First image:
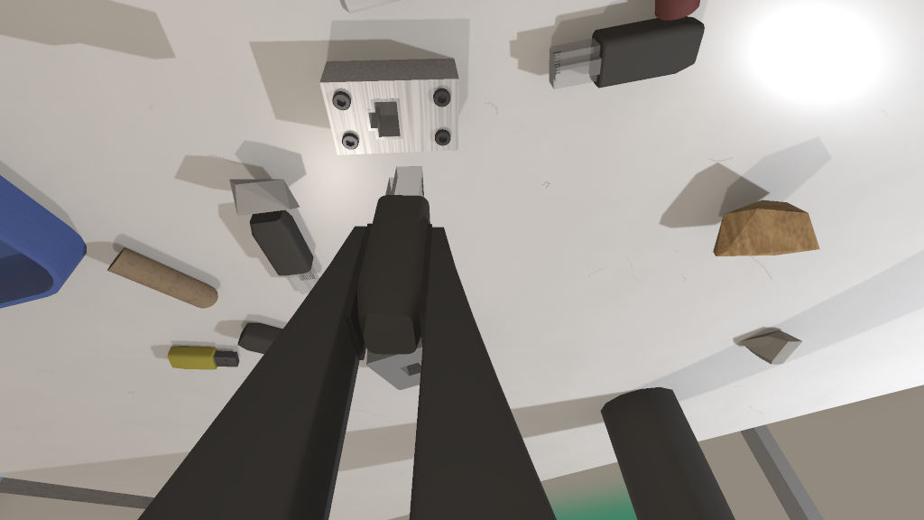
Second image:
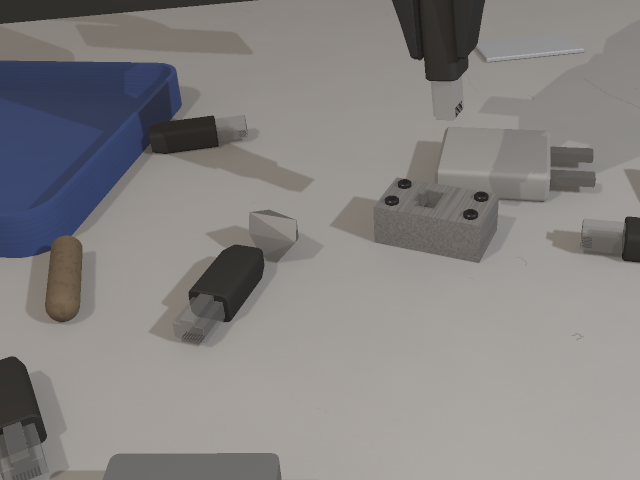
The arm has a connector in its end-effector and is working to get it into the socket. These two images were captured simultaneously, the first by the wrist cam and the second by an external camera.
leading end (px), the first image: x=411, y=184
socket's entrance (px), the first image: x=387, y=119
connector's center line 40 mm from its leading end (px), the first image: x=393, y=303
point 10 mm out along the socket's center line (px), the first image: x=386, y=135
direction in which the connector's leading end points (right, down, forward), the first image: [0.00, -0.72, 0.70]
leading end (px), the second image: x=450, y=114
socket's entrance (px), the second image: x=430, y=199
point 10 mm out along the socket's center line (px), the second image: x=430, y=176
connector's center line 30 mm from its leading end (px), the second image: x=444, y=31
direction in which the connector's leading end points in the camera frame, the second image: [0.14, 0.87, 0.47]
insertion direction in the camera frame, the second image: [0.06, 0.84, 0.54]
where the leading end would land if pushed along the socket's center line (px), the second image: x=448, y=202
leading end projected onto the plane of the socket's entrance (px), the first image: x=409, y=118

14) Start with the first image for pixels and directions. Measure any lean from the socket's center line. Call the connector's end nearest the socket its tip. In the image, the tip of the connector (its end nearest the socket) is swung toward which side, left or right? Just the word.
right

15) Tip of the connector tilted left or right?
Right

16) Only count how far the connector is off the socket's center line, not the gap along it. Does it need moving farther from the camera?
Yes.

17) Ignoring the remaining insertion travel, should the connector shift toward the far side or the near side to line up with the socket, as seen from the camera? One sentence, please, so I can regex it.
It should shift toward the far side.
